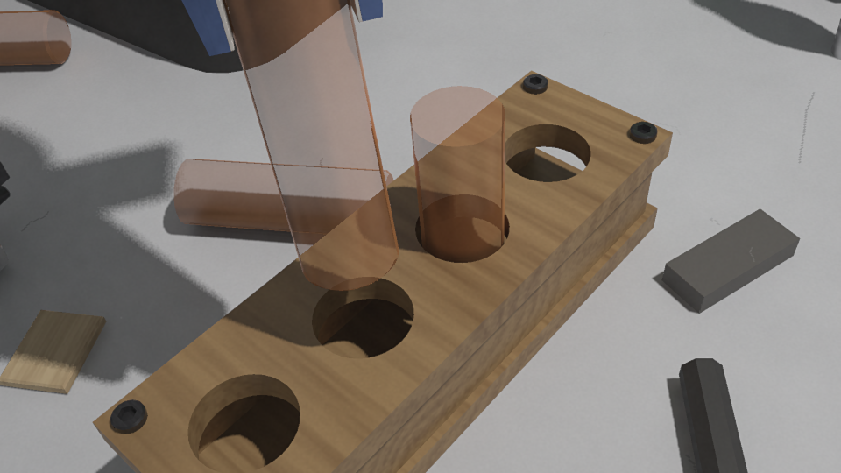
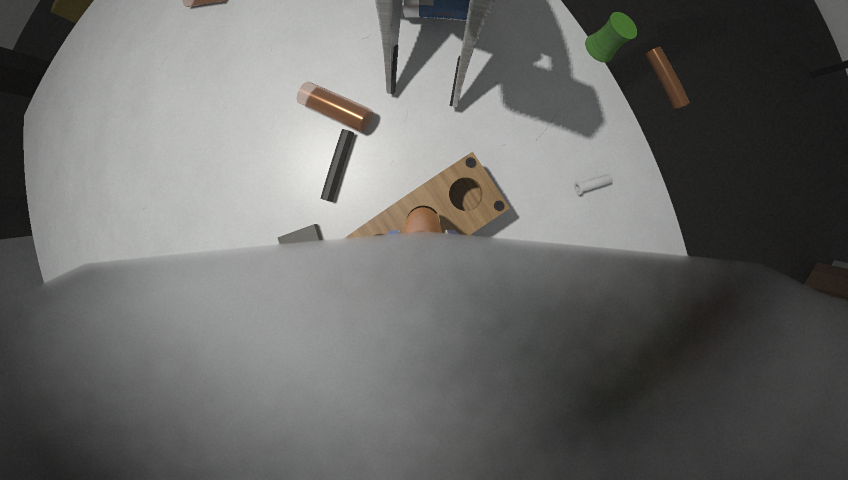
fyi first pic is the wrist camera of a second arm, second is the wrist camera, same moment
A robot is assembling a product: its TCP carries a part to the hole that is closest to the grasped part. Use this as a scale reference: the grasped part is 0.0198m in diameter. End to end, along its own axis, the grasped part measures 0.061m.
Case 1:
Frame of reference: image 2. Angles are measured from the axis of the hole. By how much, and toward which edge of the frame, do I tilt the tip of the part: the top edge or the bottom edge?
10° toward the bottom edge
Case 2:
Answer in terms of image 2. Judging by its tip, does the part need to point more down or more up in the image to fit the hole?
down
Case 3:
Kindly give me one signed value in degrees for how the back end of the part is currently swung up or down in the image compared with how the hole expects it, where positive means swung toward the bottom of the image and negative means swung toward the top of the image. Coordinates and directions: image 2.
+10°
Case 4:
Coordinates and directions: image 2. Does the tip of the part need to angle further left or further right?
Further right
